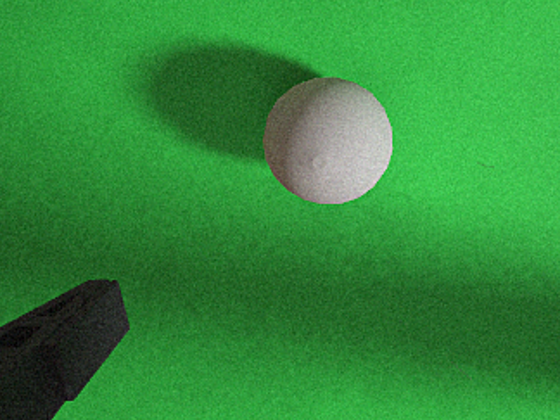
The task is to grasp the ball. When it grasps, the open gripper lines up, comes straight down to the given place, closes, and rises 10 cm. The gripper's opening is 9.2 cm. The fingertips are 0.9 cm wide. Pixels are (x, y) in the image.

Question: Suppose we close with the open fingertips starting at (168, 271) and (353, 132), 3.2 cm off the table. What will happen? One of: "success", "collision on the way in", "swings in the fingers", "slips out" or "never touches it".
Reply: collision on the way in
